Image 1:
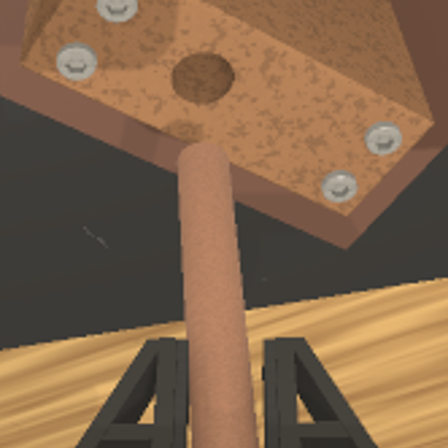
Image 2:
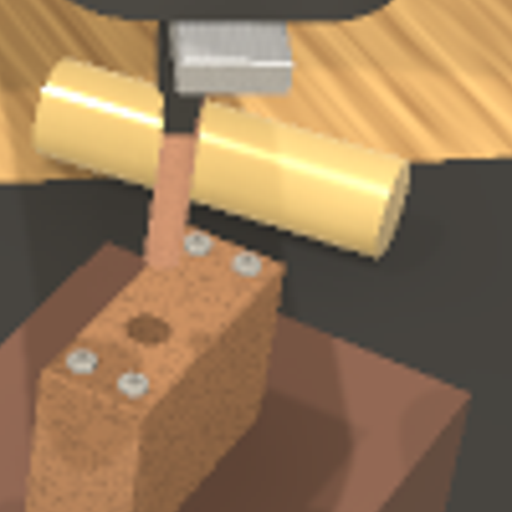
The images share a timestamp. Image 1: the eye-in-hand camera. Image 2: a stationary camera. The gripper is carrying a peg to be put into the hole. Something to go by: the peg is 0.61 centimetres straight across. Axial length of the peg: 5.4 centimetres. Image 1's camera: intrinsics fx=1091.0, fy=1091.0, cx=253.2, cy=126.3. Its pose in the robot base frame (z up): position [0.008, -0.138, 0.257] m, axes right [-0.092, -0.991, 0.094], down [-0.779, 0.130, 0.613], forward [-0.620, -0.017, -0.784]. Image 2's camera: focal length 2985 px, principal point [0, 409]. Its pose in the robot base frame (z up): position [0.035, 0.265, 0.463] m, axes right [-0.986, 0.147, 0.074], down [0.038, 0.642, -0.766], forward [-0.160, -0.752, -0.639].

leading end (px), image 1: [202, 161]
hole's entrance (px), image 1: [202, 78]
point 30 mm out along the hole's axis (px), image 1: [218, 237]
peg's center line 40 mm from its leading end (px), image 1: [225, 446]
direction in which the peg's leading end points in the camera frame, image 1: [-0.09, -0.62, 0.78]
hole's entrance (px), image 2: [148, 330]
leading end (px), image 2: [162, 259]
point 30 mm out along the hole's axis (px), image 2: [167, 191]
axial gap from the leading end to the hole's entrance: 16 mm
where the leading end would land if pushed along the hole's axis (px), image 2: [151, 333]
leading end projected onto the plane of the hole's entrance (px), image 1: [195, 82]
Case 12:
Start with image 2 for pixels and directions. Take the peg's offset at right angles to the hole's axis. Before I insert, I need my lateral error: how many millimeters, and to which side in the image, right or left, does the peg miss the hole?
1 mm, right
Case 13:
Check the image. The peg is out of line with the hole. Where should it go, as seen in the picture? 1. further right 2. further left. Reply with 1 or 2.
2
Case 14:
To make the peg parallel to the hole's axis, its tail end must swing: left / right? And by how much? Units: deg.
left, 1°
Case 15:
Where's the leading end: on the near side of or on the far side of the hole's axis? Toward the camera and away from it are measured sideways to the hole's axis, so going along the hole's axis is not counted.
near side
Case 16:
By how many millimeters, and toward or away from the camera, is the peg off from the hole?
1 mm toward the camera.
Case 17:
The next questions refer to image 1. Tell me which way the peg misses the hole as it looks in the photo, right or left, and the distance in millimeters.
Left, 1 millimeter
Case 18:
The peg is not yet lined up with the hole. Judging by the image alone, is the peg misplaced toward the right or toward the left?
Toward the left
